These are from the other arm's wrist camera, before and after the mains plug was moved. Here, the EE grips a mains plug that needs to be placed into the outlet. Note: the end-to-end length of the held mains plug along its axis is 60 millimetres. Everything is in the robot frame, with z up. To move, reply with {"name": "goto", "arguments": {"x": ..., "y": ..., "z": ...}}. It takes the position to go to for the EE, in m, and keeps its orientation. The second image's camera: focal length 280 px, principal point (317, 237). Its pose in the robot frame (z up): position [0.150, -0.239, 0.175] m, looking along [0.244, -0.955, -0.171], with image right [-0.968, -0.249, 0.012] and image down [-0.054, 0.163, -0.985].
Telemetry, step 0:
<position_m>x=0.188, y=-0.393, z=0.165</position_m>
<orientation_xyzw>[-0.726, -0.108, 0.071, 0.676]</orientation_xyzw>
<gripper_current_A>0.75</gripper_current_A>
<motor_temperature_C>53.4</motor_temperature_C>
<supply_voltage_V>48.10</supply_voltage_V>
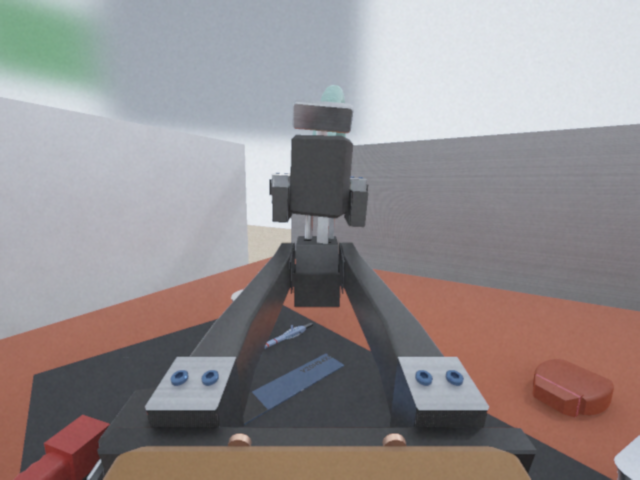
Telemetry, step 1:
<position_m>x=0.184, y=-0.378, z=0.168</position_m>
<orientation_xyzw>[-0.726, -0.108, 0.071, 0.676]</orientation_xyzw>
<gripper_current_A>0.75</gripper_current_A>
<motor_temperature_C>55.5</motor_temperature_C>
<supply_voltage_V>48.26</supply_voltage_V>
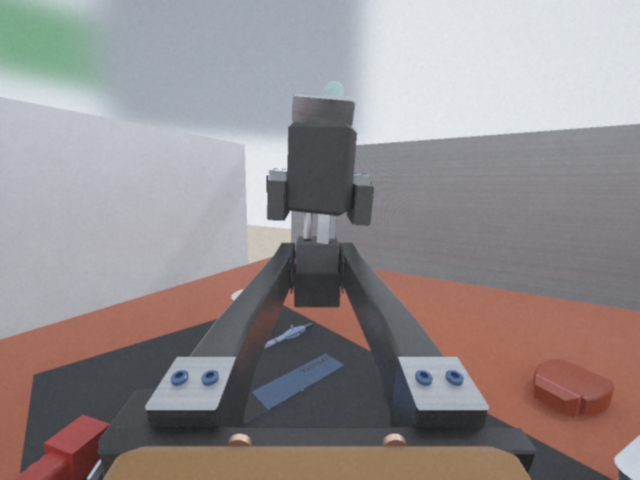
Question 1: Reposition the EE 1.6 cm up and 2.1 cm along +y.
{"name": "goto", "arguments": {"x": 0.184, "y": -0.357, "z": 0.184}}
